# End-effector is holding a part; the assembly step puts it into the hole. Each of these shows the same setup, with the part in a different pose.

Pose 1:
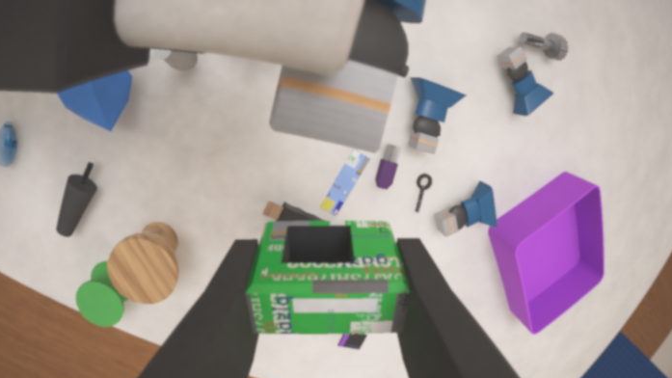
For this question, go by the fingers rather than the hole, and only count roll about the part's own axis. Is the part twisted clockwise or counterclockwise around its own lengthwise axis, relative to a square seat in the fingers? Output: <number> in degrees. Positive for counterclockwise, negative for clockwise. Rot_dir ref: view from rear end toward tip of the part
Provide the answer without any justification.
13.4
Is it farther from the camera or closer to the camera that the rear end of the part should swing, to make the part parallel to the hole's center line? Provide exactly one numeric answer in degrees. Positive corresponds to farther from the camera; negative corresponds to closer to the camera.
-13.9
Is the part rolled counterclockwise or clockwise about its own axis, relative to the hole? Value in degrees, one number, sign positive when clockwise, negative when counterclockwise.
-9.4
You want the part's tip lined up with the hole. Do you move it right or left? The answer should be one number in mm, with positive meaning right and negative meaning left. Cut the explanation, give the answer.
-0.4
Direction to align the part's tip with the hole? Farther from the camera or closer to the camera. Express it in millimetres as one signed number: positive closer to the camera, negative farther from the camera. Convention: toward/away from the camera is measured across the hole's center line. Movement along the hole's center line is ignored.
-15.2
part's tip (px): (317, 138)
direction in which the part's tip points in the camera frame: [-0.22, 0.90, 0.36]

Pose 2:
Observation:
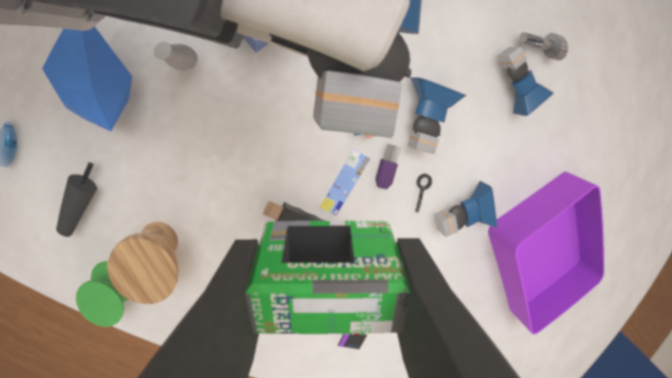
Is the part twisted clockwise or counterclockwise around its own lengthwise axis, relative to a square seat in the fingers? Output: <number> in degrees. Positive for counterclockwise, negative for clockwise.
0.0
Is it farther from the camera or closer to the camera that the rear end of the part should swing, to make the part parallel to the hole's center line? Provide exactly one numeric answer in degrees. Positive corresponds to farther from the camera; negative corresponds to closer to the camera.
-6.3
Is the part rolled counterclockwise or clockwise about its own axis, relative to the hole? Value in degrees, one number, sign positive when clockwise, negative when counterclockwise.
-7.0
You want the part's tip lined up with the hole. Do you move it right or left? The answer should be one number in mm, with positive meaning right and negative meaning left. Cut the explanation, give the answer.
-8.7
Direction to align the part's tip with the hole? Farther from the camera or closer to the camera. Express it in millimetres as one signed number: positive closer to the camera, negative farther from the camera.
12.7
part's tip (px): (350, 128)
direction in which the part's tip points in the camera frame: [-0.11, 0.86, 0.50]

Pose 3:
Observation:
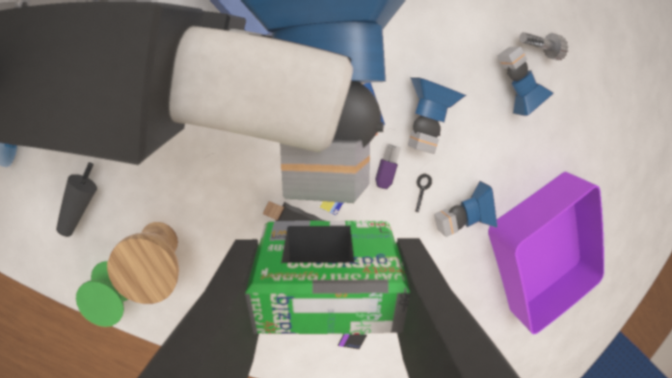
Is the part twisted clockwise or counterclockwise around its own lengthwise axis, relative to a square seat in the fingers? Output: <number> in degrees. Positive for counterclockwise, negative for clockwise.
-17.3
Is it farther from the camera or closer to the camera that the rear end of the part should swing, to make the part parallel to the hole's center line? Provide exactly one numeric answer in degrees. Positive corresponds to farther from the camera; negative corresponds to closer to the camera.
-10.4
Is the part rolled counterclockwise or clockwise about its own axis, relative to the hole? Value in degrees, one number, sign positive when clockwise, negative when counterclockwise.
17.3
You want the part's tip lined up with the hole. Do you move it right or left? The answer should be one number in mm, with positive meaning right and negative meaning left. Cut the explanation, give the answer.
-3.1
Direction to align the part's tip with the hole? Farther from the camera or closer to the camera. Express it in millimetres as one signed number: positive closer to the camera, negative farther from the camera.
4.7
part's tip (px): (328, 192)
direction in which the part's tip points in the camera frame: [0.02, 0.90, 0.43]

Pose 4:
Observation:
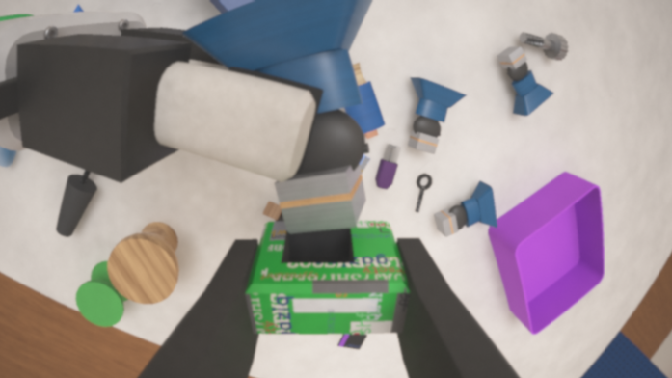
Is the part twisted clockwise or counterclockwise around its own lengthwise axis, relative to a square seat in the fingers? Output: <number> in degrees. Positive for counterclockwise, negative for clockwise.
0.2
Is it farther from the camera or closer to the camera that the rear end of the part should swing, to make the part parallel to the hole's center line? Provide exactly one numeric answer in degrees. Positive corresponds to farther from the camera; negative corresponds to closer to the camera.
-9.1
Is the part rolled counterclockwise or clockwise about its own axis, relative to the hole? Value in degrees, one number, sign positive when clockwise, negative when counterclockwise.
13.3
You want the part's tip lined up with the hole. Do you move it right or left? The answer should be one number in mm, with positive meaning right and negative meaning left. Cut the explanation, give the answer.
-3.3
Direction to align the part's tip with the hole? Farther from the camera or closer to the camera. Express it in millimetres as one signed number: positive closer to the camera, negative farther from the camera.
5.1
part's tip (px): (329, 217)
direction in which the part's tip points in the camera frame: [0.22, 0.87, 0.44]

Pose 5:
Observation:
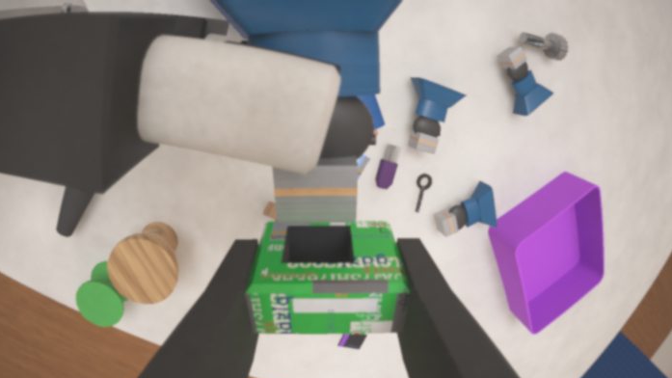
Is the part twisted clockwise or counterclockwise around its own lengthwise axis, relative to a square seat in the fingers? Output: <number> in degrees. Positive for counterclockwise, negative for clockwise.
0.0
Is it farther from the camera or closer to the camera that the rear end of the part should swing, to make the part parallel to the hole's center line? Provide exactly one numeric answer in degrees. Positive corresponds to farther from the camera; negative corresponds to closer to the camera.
0.0
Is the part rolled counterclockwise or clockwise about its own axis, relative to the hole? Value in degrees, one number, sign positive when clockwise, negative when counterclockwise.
0.0
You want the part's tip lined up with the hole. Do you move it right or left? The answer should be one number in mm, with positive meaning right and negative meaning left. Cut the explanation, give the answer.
0.0
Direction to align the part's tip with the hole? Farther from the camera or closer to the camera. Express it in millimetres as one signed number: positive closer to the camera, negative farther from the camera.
0.0
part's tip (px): (317, 205)
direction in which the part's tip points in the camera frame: [0.02, 0.81, 0.59]

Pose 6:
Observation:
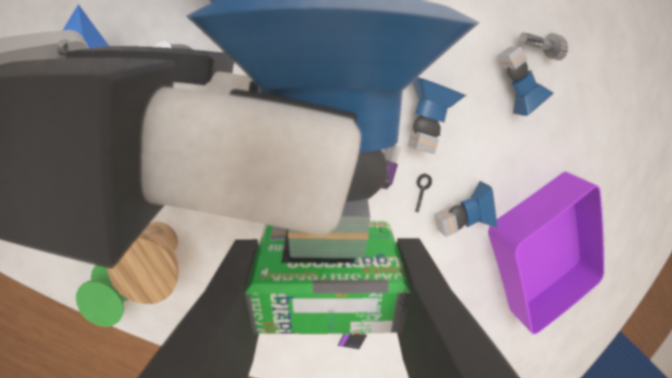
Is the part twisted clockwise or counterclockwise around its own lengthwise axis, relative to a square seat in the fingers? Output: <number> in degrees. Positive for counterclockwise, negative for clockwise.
0.3
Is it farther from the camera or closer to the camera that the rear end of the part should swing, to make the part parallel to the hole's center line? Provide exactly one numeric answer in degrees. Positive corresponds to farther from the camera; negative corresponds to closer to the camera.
13.1
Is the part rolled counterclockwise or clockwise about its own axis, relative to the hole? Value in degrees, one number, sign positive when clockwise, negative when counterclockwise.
0.0
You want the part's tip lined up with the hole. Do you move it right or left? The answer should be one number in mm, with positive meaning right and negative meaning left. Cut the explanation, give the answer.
-2.5
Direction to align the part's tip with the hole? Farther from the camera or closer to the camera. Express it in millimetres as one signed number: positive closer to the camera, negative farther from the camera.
-0.2
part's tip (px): (327, 233)
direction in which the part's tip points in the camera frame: [0.00, 0.65, 0.76]

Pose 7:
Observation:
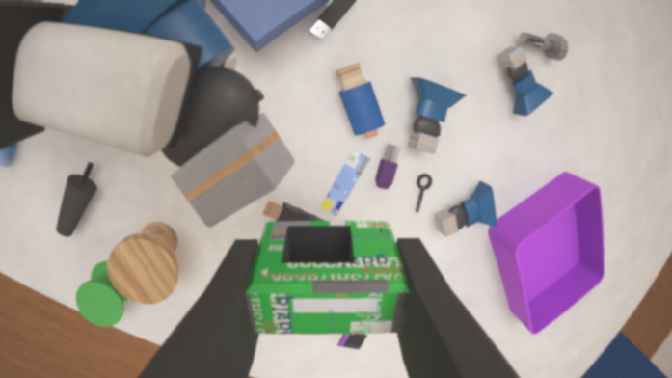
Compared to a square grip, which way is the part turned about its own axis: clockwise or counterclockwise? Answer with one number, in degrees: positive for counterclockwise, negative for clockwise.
-6.6
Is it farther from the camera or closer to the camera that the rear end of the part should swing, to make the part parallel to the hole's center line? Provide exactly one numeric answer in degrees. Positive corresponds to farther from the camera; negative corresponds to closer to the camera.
-12.1
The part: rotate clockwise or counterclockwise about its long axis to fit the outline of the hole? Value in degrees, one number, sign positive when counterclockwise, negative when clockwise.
7.1
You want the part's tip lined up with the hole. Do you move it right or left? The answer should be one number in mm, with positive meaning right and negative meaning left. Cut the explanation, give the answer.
15.1
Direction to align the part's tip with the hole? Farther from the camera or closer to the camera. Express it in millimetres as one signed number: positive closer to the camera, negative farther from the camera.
-7.5
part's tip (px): (254, 193)
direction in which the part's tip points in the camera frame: [0.51, 0.76, 0.39]

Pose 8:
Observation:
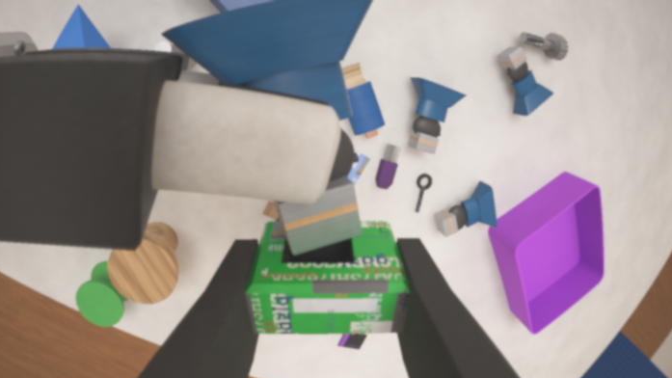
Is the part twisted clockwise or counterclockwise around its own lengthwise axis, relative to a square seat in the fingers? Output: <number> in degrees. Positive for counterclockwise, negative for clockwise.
0.5
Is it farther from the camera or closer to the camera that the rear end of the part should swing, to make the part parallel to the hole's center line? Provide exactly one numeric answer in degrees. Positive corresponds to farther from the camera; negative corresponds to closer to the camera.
-3.9
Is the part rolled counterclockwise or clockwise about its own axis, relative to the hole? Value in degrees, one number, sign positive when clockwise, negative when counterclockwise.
-16.2
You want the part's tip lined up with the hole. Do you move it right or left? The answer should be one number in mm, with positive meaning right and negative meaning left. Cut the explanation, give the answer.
-0.3
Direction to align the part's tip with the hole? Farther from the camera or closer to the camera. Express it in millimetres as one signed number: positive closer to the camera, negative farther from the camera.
2.2
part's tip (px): (319, 230)
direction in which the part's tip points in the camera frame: [0.20, 0.83, 0.52]
